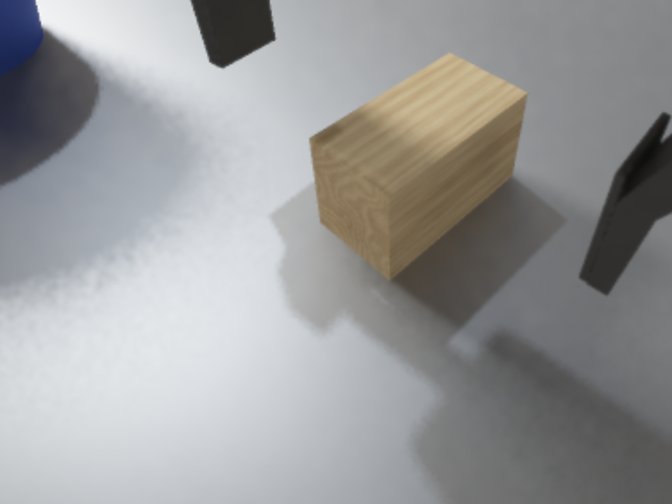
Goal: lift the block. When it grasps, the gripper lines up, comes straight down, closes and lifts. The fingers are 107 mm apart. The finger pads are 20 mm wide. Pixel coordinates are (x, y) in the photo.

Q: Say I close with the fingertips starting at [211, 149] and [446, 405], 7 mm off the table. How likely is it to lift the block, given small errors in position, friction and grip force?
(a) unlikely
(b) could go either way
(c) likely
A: a
